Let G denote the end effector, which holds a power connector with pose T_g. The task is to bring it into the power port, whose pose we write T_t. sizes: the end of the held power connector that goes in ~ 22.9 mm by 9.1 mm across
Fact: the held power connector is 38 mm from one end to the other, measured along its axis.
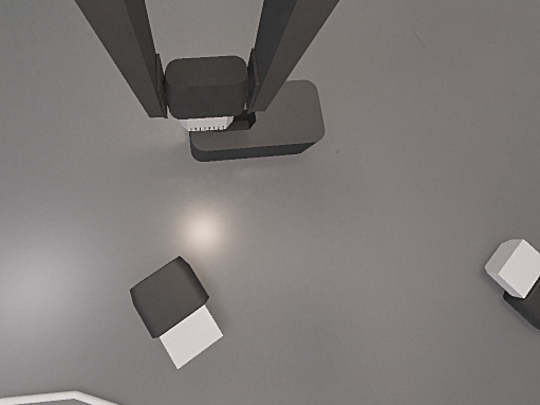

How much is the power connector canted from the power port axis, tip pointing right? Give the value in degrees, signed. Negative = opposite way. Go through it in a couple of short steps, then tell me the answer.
Tip at [206, 120]
30 mm back along its center line: [206, 84]
If it were straight, that would be at [211, 90]
The difference has a component of 6.6 px left
At about 2.89 px/mm, that's 6.6 / 2.89 = 2.3 mm
Its rear end leans asin(2.3 / 30) = 4° that way, so its tip points right
Answer: 4
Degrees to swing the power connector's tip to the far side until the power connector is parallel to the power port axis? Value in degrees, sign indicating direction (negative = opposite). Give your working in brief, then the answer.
Tip at [206, 120]
30 mm back along its center line: [206, 84]
If it were straight, that would be at [211, 90]
The difference has a component of 4.0 px to the far side
At about 2.66 px/mm, that's 4.0 / 2.66 = 1.5 mm
Its rear end leans asin(1.5 / 30) = 3° that way, so its tip points to the near side
Answer: 3
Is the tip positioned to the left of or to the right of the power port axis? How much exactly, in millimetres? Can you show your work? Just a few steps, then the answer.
Tip at [206, 120], power port at [230, 120]
Gap along the axis ≈ 4.1 mm
Pushed straight in, it lands at [205, 124]
Its miss has a component of 22.9 px left
Scale that way ≈ 2.19 px/mm
Offset = 22.9 / 2.19 = 10.5 mm
Answer: 10.5 mm left
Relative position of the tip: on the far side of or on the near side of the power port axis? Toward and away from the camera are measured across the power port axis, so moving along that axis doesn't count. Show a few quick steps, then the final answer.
Tip at [206, 120], power port at [230, 120]
Gap along the axis ≈ 4.1 mm
Pushed straight in, it lands at [205, 124]
Its miss has a component of 9.8 px to the near side
Scale that way ≈ 2.07 px/mm
Offset = 9.8 / 2.07 = 4.7 mm
Answer: Near side
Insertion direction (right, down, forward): [-0.06, 0.21, 0.98]
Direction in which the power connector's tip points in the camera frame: [0.00, 0.28, 0.96]
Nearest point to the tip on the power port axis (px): [231, 117]
